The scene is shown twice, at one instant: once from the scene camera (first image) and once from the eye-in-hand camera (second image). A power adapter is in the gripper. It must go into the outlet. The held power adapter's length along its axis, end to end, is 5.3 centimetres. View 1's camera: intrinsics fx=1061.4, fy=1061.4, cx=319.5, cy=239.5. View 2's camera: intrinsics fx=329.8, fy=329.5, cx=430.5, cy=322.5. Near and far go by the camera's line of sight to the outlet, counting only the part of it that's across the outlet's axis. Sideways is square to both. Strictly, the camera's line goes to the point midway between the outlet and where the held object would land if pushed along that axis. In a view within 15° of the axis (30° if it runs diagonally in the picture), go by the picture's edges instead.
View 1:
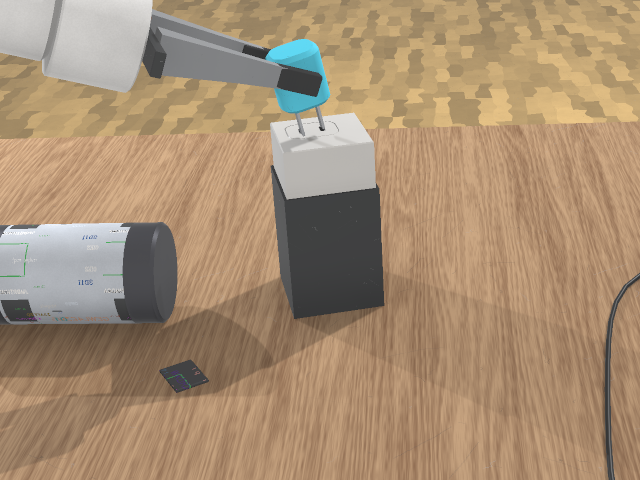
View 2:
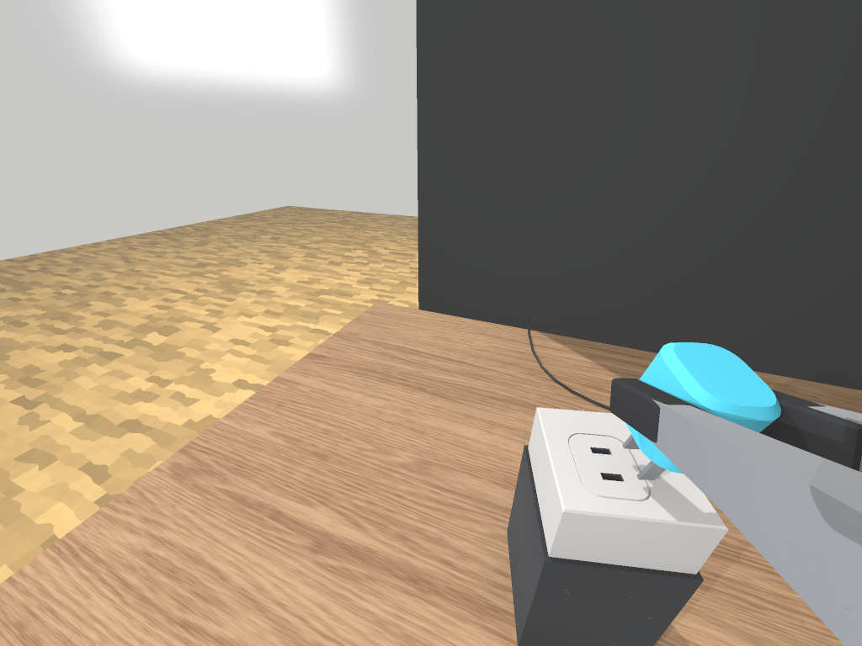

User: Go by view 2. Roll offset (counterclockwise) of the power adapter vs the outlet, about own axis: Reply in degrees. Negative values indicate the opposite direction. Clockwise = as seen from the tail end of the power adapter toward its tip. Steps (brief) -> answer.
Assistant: Across its tip, its midline runs from [629, 446] to [646, 480]
Matched to the outlet, that would run from [631, 446] to [644, 480]
So it's rolled about 6° counterclockwise
So: 6

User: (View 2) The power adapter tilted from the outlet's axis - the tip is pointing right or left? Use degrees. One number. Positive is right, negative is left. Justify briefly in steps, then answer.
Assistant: Tip at [637, 462]
50 mm back along its center line: [714, 379]
If it were straight, that would be at [683, 357]
The difference has a component of 35.4 px right
At about 4.08 px/mm, that's 35.4 / 4.08 = 8.7 mm
Its tail end leans asin(8.7 / 50) = 10° that way, so its tip points left
So: -10

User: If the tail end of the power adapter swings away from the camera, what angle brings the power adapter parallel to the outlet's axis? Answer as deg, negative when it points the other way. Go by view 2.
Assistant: 6

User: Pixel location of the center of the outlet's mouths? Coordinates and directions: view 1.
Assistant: [311, 129]

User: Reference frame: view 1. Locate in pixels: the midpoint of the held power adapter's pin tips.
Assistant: [312, 130]

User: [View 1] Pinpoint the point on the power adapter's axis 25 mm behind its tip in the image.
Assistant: [302, 93]

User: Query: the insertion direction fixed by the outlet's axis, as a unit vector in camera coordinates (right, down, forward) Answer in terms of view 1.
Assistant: [0.06, 0.90, 0.44]

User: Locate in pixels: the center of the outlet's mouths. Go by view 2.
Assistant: [606, 463]

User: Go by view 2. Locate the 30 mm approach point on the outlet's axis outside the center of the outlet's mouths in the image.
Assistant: [627, 407]

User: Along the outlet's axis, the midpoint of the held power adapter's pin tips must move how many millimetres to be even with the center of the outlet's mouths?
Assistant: 3.3 mm

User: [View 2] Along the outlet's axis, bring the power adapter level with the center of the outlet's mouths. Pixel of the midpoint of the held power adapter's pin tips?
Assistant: [634, 468]

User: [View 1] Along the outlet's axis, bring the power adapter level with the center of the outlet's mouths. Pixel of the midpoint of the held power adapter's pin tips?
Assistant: [313, 136]
